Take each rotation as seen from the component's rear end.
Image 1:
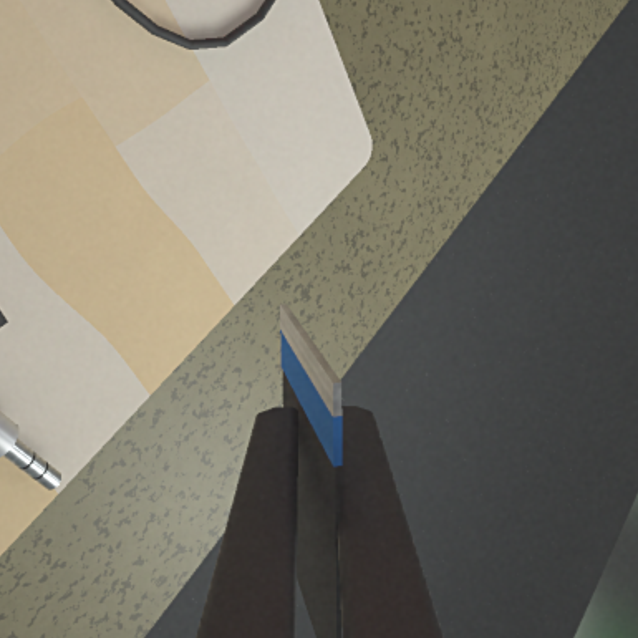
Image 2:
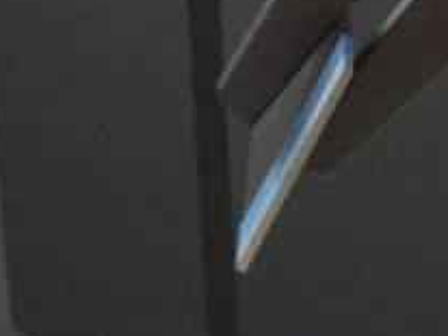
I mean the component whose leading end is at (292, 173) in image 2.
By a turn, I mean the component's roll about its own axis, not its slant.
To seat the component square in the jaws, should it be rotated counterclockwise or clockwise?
counterclockwise
